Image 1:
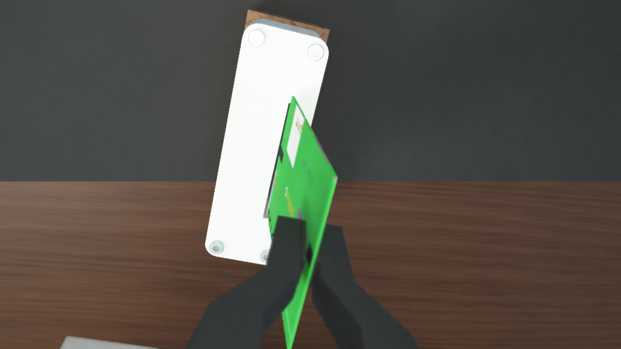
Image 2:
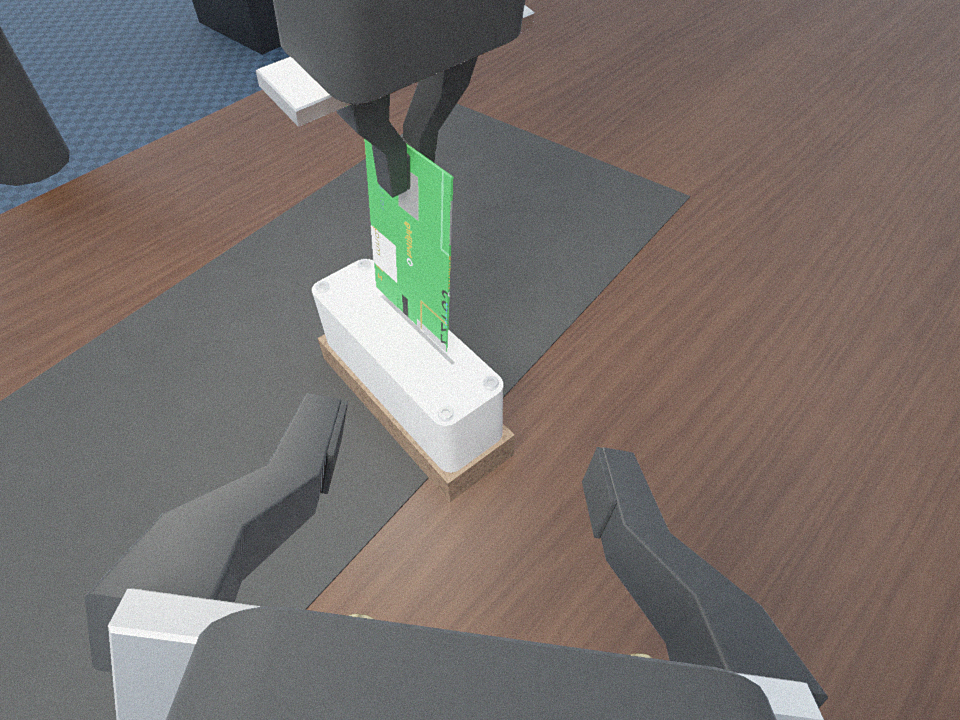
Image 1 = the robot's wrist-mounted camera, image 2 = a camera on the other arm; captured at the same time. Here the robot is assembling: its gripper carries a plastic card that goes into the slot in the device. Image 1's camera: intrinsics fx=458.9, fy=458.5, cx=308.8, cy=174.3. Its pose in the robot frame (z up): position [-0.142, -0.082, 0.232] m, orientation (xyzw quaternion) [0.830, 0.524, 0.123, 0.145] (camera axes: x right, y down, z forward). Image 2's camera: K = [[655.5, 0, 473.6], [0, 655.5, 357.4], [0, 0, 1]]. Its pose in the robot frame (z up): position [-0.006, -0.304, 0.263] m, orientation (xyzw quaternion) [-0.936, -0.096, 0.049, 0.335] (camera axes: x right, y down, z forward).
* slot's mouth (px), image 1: [277, 163]
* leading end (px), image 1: [279, 156]
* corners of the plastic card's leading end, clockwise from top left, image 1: [291, 98], [293, 98], [269, 208], [267, 208]
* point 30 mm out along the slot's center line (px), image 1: [276, 191]
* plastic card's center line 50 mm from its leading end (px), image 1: [293, 208]
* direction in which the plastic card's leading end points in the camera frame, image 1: [-0.15, -0.39, 0.91]
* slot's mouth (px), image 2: [416, 328]
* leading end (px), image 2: [410, 318]
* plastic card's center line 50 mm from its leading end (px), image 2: [407, 226]
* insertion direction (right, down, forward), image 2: [0.03, 0.64, 0.77]
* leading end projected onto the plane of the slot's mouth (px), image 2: [410, 322]
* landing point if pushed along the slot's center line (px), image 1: [279, 154]

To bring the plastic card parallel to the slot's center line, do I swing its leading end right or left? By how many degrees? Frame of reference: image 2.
right, 5°

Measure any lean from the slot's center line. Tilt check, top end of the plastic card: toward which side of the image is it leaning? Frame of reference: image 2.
Right

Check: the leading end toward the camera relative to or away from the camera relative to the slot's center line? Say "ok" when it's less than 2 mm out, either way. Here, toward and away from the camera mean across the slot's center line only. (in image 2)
away

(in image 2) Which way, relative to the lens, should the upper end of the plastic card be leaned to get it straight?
Toward the lens

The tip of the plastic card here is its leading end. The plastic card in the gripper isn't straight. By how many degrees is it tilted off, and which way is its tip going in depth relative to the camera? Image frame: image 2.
3°, tip toward the camera

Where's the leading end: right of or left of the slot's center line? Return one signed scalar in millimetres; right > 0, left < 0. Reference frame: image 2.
-2.1

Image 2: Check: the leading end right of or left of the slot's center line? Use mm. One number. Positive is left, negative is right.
2.1

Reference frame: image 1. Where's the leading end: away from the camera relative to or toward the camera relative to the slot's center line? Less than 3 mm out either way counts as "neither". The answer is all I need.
toward

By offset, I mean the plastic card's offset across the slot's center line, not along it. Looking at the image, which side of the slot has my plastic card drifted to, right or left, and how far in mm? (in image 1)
Right, 1.0 mm

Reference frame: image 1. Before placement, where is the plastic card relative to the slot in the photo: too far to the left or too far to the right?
It's too far to the right.

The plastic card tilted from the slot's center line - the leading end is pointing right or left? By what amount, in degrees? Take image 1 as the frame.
left, 6°
